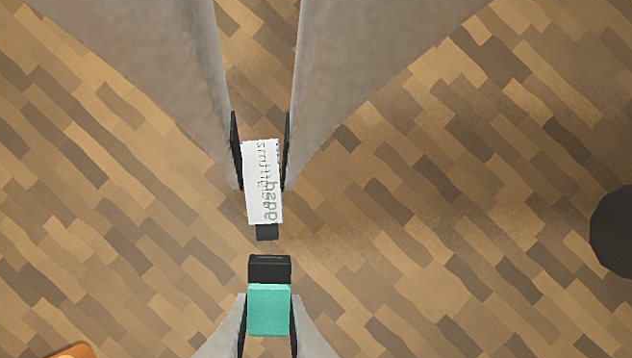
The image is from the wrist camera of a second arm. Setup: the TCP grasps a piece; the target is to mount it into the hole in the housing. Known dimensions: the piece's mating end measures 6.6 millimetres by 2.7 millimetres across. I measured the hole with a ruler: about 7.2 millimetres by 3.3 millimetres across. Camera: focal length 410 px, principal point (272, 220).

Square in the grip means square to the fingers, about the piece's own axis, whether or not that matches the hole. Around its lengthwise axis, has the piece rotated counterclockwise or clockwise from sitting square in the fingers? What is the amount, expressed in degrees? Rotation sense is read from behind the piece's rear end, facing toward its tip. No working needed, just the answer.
Clockwise, 7 deg

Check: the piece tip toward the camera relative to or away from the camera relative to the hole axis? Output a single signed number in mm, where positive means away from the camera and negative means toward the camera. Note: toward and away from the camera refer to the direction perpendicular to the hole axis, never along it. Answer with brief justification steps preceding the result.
Tip at (268, 239), hole at (269, 258)
Gap along the axis ≈ 4.9 mm
Pushed straight in, it lands at (267, 254)
Its miss has a component of 3.4 px away from the camera
Scale that way ≈ 0.95 px/mm
Offset = 3.4 / 0.95 = 3.6 mm
Final answer: 3.6

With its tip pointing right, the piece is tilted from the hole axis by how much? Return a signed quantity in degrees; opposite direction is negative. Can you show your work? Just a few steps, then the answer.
Tip at (268, 239)
20 mm back along its center line: (262, 173)
If it were straight, that would be at (269, 173)
The difference has a component of 7.7 px left
At about 3.39 px/mm, that's 7.7 / 3.39 = 2.3 mm
Its rear end leans asin(2.3 / 20) = 7° that way, so its tip points right
Final answer: 7

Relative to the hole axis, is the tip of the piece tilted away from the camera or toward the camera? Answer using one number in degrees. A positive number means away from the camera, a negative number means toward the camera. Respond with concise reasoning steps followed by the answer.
If it were straight, the piece would be seen about 76° from end-on
It's seen about 76° from end-on
Its rear end leans 76 - 76 = 0°
Final answer: 0

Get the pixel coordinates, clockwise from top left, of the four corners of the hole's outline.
(258, 256), (281, 257), (282, 260), (257, 259)

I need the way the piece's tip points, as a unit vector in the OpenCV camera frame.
[0.09, 0.98, 0.20]

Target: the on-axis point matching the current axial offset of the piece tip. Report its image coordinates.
(270, 242)
